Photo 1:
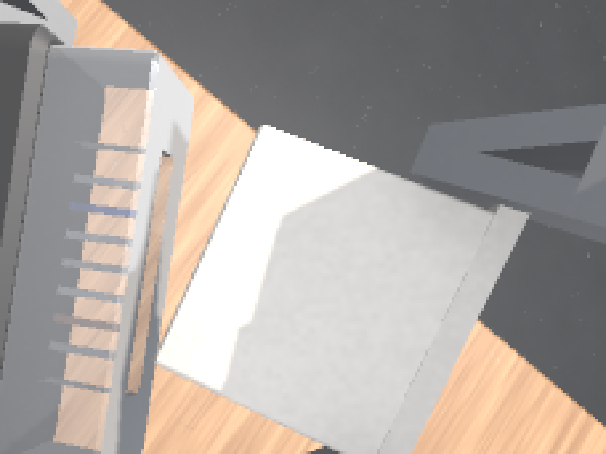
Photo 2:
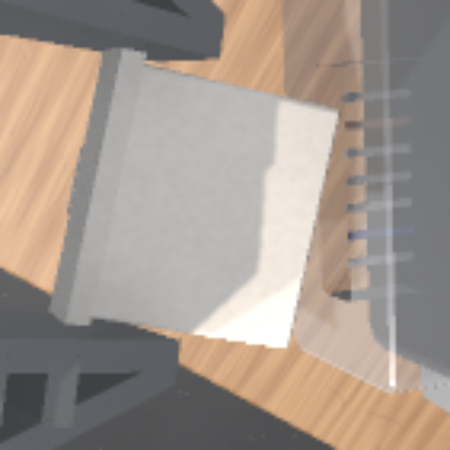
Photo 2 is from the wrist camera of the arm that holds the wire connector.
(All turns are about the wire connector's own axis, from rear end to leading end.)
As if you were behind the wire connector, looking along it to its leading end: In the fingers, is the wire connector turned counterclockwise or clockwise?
clockwise
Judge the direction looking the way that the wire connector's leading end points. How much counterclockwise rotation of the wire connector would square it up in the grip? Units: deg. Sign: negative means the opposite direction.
3
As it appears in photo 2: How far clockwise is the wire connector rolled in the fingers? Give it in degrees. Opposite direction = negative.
3
